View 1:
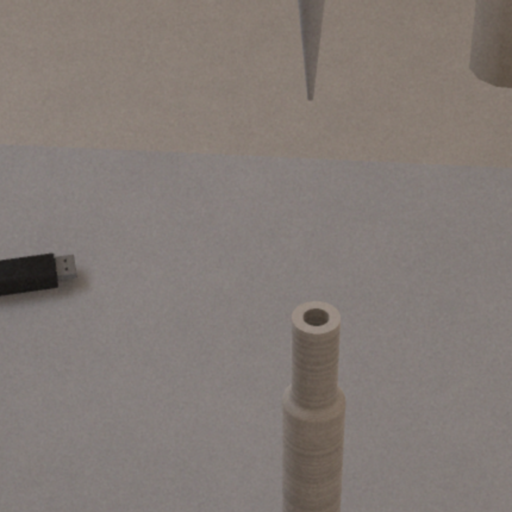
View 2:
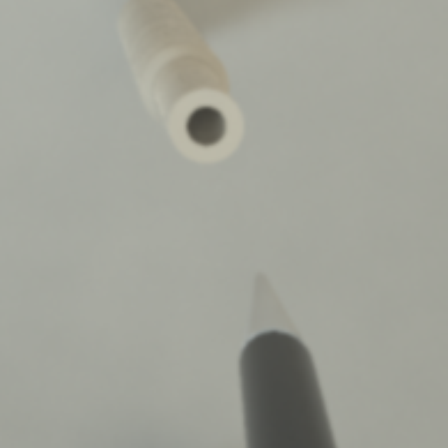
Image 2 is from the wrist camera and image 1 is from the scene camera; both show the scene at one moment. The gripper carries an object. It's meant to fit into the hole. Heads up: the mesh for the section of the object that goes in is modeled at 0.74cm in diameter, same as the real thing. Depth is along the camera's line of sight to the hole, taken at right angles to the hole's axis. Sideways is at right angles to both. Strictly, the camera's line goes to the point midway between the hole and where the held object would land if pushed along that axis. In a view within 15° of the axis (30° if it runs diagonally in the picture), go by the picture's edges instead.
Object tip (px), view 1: (310, 99)
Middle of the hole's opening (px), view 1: (316, 317)
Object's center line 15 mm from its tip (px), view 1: (310, 43)
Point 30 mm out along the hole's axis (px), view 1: (318, 236)
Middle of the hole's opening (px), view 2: (206, 126)
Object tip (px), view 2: (260, 278)
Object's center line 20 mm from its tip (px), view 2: (270, 332)
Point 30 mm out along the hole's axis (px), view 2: (231, 171)
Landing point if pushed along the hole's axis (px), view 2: (190, 133)
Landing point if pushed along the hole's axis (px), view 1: (306, 313)
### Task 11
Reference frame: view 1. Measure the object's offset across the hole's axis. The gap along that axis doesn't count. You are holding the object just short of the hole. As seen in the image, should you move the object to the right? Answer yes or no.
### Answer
Yes
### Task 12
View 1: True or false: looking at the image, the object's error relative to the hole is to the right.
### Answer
False
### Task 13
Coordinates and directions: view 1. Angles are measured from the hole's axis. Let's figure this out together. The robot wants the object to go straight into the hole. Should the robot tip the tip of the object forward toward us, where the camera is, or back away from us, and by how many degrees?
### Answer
Back away from us, 9 degrees.
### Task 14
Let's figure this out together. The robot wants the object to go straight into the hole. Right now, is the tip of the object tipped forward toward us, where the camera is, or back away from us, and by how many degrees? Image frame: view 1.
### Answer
Forward toward us, 9 degrees.
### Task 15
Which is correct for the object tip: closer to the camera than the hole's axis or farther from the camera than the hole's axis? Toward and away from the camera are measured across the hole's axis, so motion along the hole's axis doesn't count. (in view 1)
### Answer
Farther
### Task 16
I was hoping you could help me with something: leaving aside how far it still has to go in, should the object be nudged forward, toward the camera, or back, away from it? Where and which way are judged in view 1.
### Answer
forward
